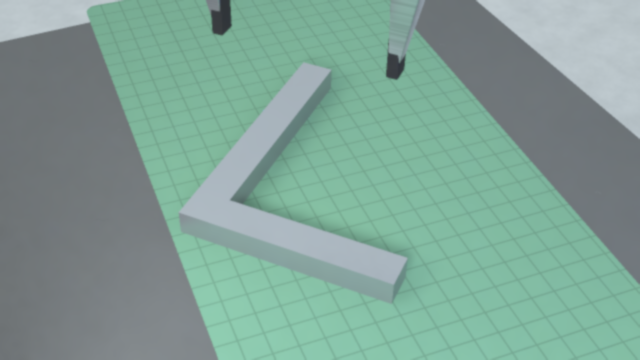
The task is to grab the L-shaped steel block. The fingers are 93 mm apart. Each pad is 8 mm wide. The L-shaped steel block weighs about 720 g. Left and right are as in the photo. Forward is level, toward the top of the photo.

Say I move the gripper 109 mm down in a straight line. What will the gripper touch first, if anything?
The L-shaped steel block
